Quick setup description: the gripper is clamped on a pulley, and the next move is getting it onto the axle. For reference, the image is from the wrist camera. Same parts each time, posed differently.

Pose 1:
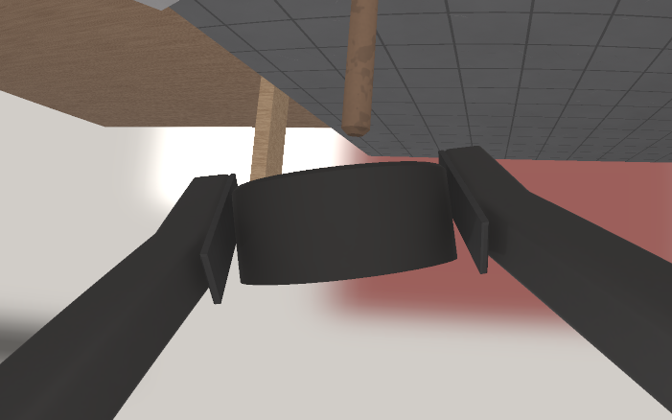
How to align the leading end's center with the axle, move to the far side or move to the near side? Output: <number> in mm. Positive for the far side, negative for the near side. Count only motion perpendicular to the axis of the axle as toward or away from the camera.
1.5
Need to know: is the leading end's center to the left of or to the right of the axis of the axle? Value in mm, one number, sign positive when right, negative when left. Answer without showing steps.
-2.6
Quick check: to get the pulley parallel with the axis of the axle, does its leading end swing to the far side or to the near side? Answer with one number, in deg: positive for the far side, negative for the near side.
0
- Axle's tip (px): (355, 135)
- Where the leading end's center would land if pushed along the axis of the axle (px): (342, 132)

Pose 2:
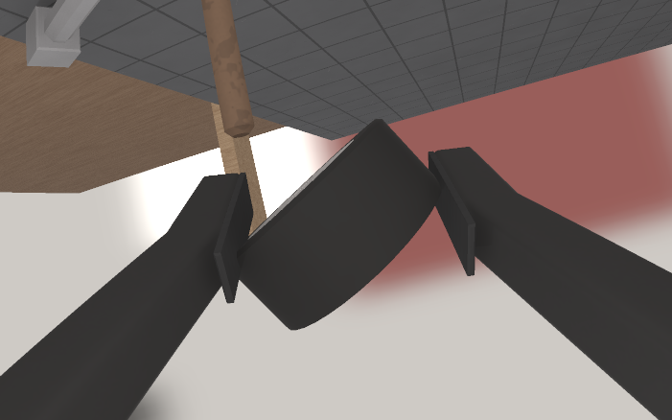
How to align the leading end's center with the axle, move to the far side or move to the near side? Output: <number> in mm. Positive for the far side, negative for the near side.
-5.6
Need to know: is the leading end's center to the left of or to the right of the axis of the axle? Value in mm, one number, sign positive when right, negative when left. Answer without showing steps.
8.8
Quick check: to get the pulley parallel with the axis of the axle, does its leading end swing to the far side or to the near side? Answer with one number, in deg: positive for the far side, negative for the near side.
5
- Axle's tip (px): (240, 135)
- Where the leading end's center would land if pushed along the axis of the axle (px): (287, 131)

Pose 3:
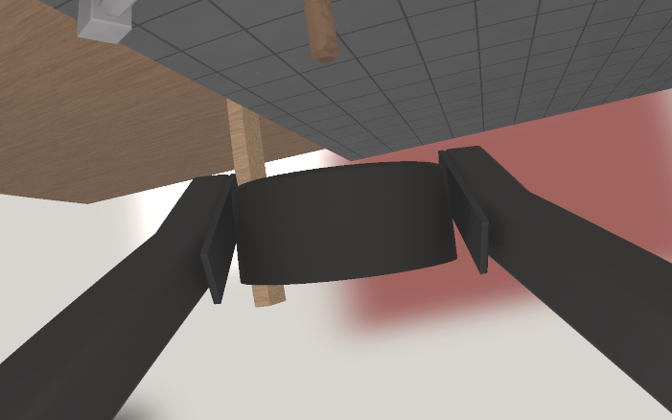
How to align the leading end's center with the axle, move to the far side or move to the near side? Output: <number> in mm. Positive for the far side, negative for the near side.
-1.0
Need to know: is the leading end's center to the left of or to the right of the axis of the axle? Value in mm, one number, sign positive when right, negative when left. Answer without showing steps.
-1.6
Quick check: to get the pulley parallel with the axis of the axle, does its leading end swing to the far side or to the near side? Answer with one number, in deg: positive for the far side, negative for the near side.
2
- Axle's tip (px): (326, 59)
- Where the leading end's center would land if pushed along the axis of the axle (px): (319, 62)

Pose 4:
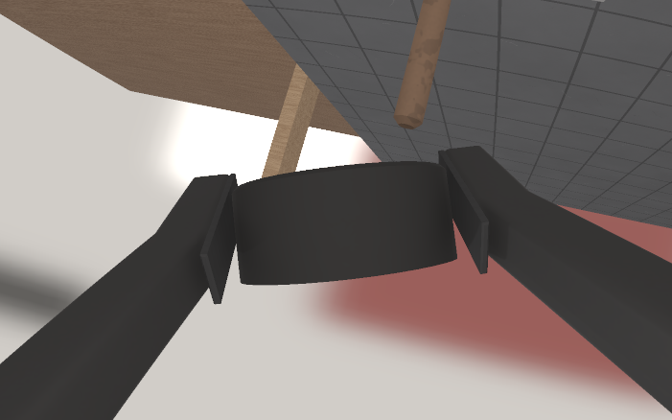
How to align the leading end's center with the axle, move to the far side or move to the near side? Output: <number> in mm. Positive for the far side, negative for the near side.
-2.9
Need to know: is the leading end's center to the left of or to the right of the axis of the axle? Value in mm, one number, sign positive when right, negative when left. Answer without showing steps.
-9.9
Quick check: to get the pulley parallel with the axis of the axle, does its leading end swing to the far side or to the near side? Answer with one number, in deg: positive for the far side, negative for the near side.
1
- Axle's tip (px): (406, 126)
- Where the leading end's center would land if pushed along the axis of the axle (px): (356, 116)

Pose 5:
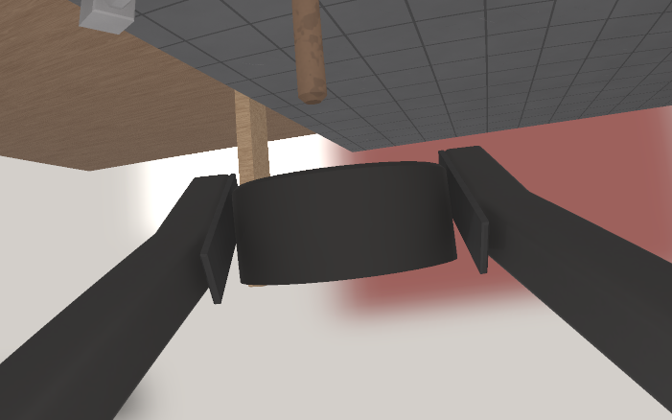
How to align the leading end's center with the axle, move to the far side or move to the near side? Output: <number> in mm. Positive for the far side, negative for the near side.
-0.6
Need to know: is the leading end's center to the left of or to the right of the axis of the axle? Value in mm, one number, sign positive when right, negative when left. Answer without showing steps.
3.6
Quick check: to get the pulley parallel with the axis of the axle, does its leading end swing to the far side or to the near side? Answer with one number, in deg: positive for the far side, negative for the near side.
0
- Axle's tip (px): (313, 102)
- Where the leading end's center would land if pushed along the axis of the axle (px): (331, 101)

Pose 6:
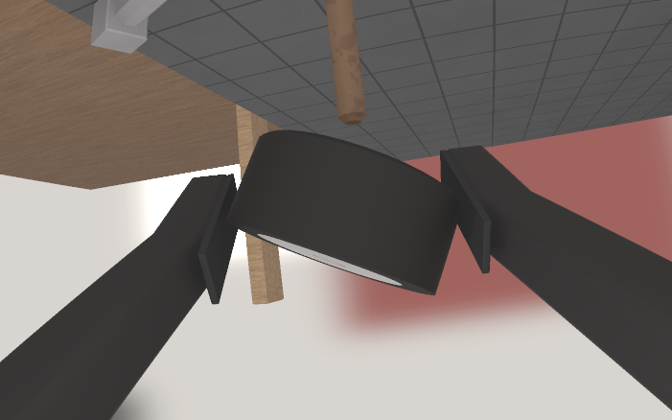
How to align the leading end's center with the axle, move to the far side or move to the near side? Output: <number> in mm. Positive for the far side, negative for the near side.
0.1
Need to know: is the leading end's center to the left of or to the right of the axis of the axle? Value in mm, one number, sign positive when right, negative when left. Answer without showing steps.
0.0
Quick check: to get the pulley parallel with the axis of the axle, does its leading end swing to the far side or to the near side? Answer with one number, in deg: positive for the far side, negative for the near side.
-6
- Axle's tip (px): (353, 122)
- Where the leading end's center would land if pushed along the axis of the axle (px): (352, 122)

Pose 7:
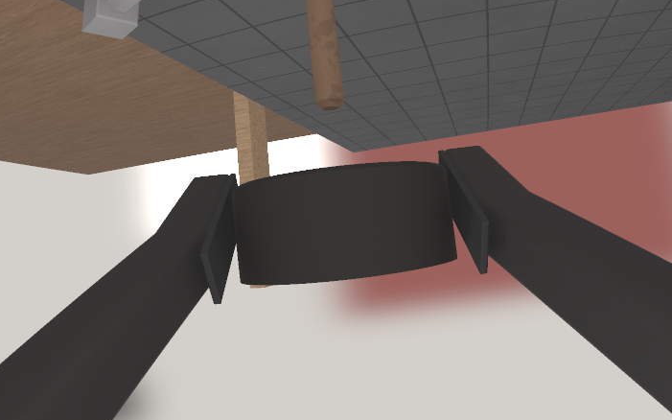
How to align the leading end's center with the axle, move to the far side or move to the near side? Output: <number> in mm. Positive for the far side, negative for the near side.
0.0
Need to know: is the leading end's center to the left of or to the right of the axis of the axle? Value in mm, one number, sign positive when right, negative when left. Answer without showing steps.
0.0
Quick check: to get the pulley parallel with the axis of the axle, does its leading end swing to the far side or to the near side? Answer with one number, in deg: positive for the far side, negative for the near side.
0
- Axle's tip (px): (330, 108)
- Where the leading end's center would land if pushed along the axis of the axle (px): (330, 108)

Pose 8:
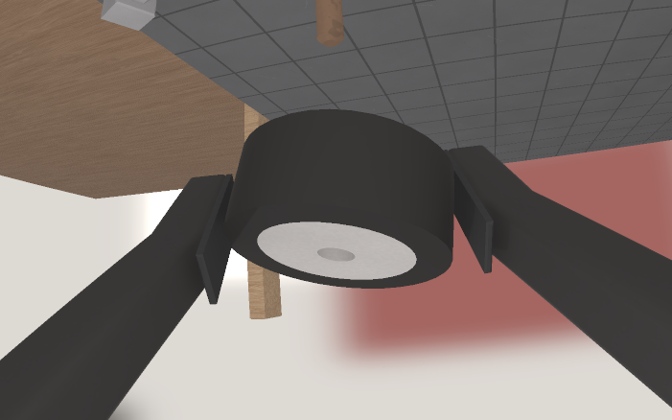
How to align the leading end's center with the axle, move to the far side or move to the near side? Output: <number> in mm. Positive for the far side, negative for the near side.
-0.5
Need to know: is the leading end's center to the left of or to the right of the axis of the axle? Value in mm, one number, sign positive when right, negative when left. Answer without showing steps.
1.9
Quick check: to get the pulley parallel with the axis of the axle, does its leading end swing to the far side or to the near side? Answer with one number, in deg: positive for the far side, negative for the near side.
-17
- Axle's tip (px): (330, 43)
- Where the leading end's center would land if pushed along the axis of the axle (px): (339, 44)
